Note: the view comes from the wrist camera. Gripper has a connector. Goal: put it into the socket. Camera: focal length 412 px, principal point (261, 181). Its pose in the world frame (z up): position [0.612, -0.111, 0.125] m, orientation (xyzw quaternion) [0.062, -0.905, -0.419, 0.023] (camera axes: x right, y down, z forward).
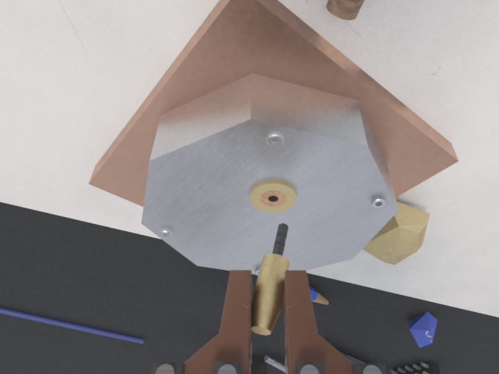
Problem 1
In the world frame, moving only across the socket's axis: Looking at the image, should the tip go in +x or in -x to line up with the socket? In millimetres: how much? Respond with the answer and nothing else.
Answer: 3 mm +x
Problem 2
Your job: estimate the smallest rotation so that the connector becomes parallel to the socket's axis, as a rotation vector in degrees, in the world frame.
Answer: [2, -12, 0]
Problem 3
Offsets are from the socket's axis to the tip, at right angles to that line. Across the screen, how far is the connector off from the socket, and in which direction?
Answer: 3 mm to the right
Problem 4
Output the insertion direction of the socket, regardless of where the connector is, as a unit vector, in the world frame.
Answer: [0.00, 0.00, -1.00]
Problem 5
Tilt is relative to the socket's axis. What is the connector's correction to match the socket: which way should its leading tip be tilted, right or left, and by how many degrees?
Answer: Left, 12 degrees
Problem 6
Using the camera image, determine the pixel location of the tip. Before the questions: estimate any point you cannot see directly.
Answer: (283, 225)
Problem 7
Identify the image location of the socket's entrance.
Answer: (273, 198)
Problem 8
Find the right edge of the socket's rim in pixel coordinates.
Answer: (278, 198)
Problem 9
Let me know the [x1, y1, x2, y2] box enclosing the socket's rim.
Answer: [268, 195, 278, 201]
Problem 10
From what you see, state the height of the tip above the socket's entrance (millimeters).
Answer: 11
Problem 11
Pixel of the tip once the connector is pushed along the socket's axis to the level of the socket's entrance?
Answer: (282, 198)
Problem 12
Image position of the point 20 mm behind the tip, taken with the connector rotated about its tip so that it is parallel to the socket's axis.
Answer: (285, 279)
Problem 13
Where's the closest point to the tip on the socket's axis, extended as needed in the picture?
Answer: (273, 225)
